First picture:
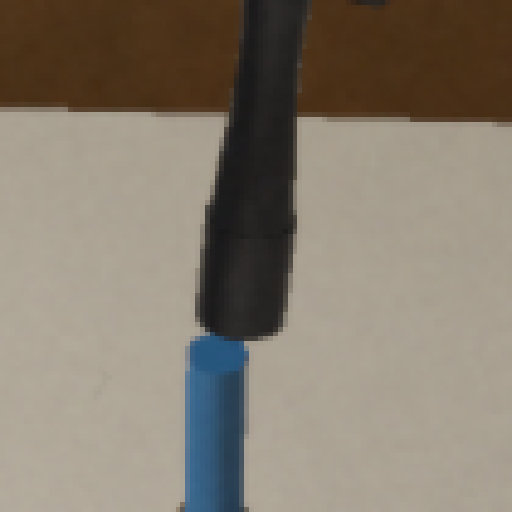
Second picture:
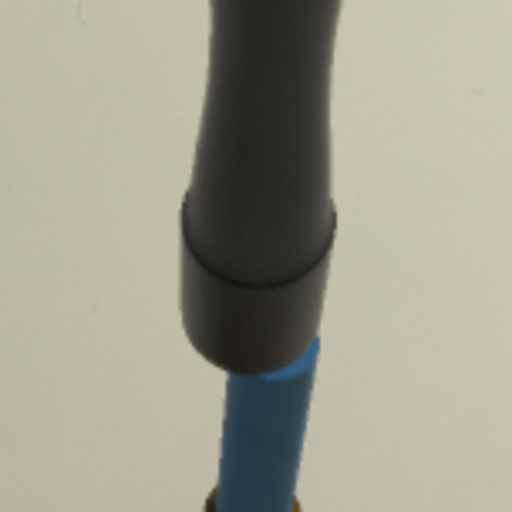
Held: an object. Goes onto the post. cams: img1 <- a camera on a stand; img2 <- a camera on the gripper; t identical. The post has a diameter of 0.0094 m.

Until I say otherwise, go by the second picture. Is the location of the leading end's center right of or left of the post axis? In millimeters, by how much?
left, 3 mm

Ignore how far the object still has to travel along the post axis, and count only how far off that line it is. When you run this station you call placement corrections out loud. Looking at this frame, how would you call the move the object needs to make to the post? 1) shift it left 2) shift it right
2

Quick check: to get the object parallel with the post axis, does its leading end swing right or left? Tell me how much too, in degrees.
left, 1 deg

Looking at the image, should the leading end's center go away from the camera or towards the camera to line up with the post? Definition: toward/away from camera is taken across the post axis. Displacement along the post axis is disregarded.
away

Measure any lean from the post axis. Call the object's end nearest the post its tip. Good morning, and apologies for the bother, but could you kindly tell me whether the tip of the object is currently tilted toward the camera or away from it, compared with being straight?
Away

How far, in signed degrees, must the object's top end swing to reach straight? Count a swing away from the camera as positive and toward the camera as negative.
+10°
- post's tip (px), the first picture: (217, 353)
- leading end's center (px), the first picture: (239, 317)
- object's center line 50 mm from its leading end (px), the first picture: (272, 32)
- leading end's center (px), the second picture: (251, 312)
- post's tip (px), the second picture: (275, 341)
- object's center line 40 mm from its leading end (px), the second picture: (269, 79)
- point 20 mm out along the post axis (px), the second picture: (291, 217)
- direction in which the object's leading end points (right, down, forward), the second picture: [0.00, 0.29, 0.96]
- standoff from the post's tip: 7 mm
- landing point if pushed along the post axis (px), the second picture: (246, 353)
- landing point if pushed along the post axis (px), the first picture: (238, 350)

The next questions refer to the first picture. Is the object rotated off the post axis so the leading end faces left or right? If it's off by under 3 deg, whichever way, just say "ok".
left

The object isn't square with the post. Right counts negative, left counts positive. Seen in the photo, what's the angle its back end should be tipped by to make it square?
4°

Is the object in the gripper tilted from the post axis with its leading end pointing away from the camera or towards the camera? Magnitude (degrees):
towards, 9 deg

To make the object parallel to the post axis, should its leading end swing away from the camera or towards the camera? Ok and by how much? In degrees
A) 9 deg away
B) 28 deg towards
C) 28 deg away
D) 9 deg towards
A
